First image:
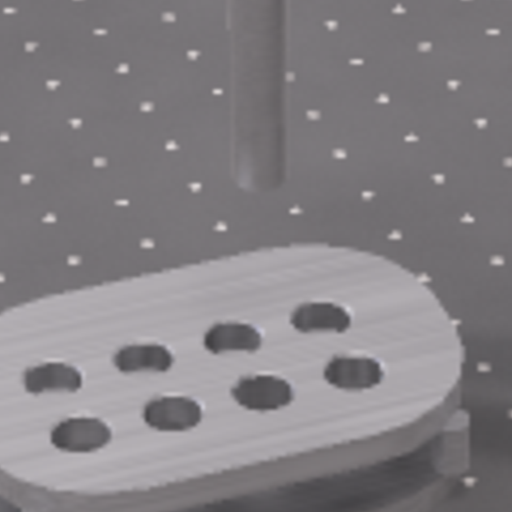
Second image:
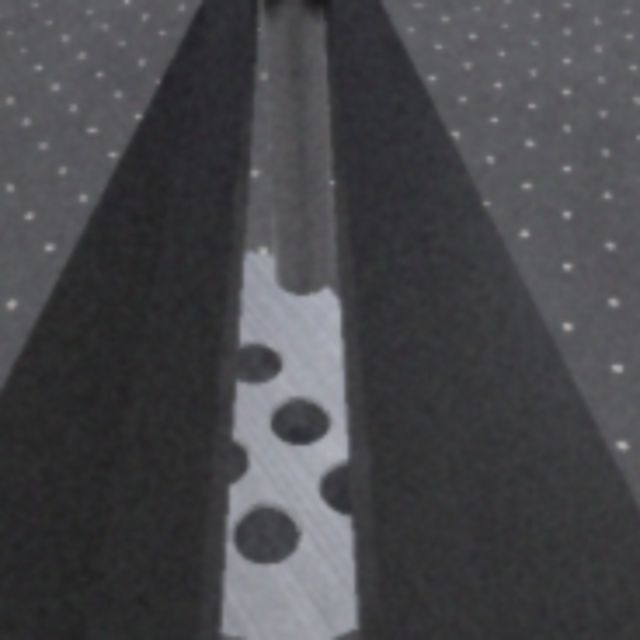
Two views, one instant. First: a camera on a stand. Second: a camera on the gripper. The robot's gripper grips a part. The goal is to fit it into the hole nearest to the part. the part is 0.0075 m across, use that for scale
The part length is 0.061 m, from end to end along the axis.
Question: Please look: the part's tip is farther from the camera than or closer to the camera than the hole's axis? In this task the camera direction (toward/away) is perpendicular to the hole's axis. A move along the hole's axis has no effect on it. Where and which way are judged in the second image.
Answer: closer
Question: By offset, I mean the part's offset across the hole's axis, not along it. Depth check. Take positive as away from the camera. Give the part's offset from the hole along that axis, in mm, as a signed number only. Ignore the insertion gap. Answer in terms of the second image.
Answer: -4.2
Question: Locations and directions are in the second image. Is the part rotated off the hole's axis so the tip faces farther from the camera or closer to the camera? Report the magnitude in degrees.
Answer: farther, 1°
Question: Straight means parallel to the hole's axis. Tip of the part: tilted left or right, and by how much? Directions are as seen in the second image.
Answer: Right by 2°
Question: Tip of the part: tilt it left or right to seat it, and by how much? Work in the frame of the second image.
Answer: Left by 2°
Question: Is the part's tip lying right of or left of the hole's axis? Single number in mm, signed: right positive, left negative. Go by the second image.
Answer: 0.5
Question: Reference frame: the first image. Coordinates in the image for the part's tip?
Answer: [259, 174]
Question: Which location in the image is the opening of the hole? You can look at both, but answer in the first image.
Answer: [232, 337]
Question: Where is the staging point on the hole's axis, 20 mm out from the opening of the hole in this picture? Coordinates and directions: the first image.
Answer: [228, 217]
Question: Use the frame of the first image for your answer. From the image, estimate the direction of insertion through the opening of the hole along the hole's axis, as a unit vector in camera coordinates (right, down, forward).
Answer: [0.02, 0.80, 0.61]
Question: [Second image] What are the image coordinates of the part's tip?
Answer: [303, 274]
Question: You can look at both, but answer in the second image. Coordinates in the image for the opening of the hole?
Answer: [300, 420]
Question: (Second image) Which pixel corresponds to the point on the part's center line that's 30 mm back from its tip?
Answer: [295, 68]
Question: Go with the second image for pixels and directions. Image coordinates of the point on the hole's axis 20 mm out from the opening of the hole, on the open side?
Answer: [299, 298]
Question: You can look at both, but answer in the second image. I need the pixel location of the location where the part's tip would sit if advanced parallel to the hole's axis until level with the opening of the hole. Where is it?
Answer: [304, 444]
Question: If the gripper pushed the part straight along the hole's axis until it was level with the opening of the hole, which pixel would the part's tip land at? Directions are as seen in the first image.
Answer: [263, 338]
